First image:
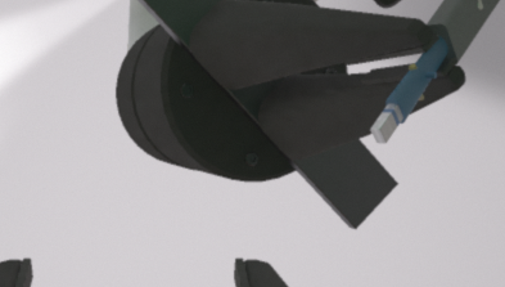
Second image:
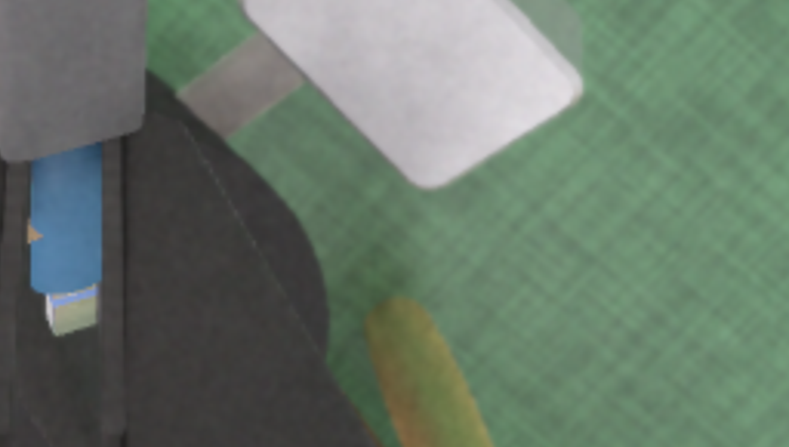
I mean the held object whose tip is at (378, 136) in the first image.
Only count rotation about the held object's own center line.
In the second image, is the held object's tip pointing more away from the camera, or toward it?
away

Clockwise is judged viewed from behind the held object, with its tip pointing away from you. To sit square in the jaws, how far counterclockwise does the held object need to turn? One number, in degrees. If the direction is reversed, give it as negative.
-19
